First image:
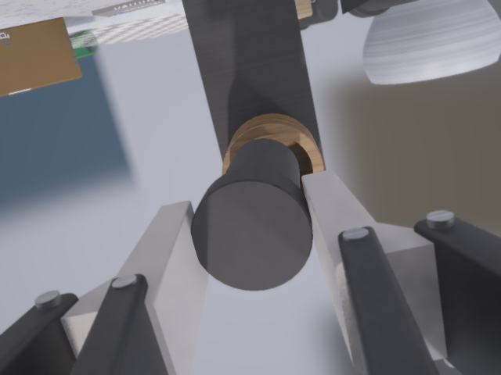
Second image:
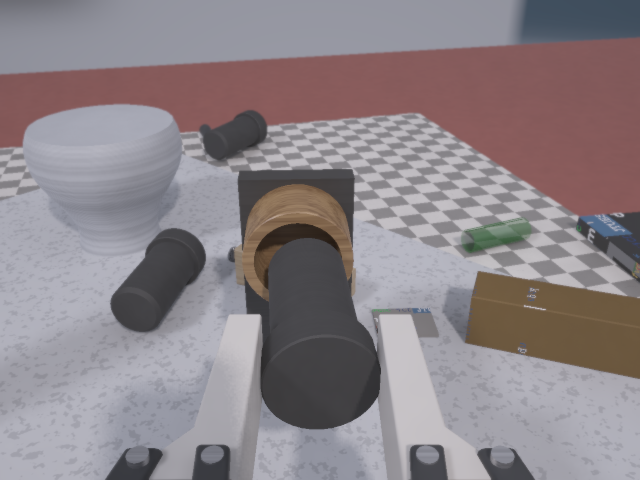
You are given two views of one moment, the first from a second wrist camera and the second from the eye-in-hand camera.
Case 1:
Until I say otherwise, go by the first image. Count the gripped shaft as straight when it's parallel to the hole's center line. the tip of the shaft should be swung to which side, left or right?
left
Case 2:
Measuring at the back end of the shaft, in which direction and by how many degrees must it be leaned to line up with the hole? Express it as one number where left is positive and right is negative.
-2.6°
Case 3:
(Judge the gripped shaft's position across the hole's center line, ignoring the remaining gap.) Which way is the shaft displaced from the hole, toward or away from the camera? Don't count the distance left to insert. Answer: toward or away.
toward
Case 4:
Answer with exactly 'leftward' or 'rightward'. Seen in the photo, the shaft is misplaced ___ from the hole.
leftward
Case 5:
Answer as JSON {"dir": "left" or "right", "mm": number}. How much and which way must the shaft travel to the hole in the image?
{"dir": "right", "mm": 3.2}
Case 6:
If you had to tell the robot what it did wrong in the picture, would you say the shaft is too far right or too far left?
I'd say it's too far left.
